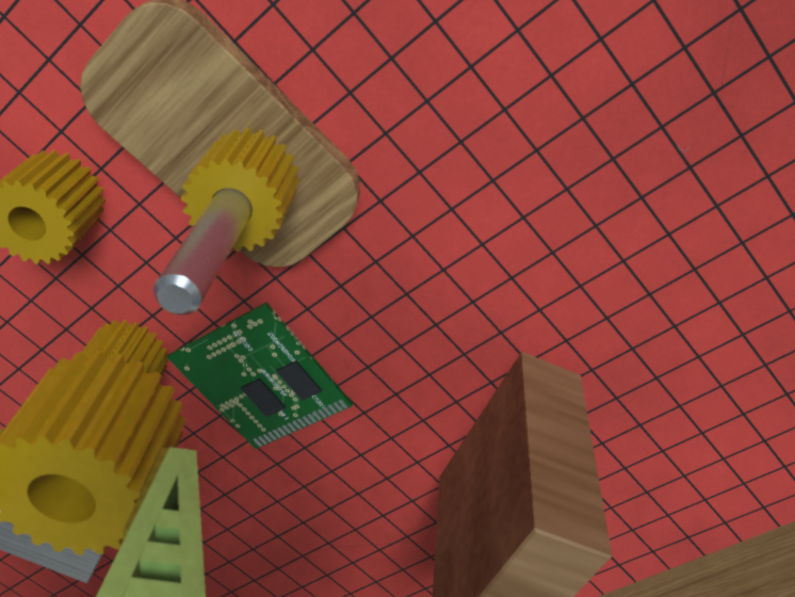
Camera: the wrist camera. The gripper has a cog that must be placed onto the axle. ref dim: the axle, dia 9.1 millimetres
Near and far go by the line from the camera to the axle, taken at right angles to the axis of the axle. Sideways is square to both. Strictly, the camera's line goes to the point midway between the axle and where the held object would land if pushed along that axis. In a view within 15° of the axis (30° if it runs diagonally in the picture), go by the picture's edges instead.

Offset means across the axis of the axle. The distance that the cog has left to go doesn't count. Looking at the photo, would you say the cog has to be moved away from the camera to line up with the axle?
No
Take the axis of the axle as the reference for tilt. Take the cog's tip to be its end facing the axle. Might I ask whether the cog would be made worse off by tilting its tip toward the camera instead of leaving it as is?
No
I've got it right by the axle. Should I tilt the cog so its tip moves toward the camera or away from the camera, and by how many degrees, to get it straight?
Tip toward the camera, 2°
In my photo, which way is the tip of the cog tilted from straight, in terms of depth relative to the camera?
Away from the camera
